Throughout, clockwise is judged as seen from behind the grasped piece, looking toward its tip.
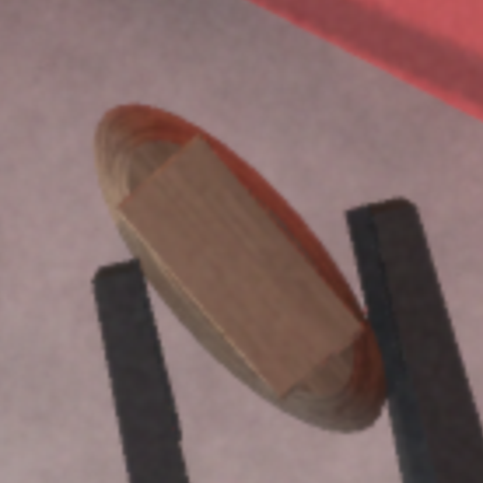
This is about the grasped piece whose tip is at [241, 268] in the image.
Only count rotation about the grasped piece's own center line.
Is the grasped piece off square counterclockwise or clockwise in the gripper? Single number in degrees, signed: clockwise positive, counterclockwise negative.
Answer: 28
